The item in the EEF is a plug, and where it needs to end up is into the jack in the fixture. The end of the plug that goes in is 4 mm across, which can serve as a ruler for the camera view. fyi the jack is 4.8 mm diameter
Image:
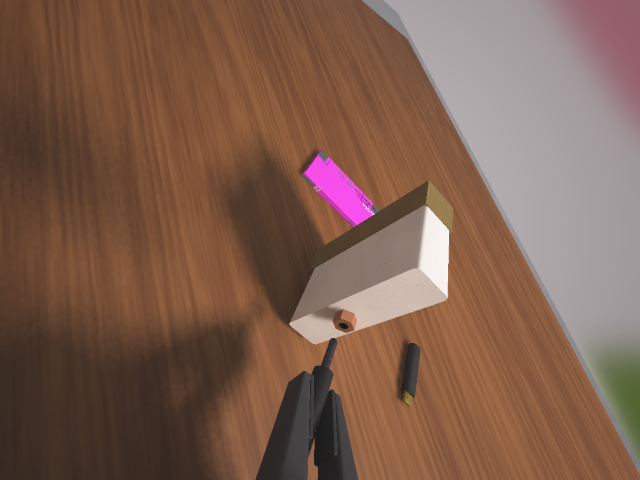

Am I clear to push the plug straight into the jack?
No. Tilt the plug's back end 6° to the far side, pivoting on its tip. Shift the plug 2.2 mm right and 7.2 mm to the near side. Then slide it straight in.
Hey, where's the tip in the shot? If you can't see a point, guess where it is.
(334, 339)
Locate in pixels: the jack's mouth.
(343, 325)
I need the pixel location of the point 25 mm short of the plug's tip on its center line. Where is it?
(318, 386)
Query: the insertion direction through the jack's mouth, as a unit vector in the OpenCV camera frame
[0.31, -0.62, 0.72]
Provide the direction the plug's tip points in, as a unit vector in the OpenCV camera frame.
[0.30, -0.54, 0.79]
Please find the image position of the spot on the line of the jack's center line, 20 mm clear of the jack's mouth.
(331, 363)
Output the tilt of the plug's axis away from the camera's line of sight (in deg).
54°
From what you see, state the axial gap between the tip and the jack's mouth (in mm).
4.5 mm
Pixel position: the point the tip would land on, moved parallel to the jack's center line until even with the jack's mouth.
(336, 332)
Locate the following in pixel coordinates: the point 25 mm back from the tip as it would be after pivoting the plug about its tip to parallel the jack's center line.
(318, 389)
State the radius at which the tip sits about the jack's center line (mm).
7.5 mm
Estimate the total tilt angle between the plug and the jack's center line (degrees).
6°
